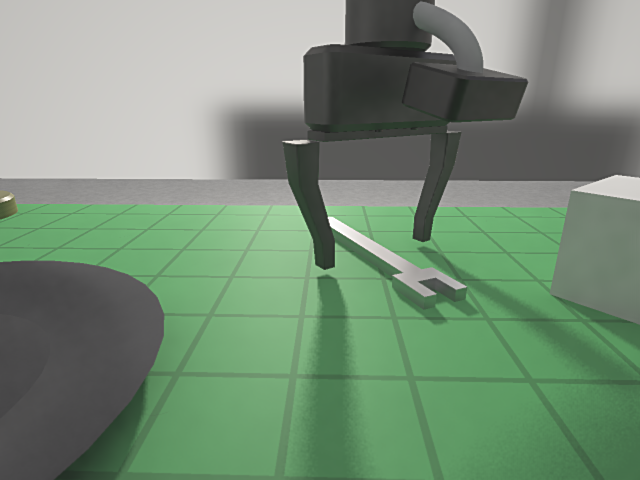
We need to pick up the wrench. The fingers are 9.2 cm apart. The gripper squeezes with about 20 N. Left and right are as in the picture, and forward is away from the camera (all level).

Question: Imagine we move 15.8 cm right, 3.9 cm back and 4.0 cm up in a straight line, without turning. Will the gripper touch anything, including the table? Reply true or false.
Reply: true
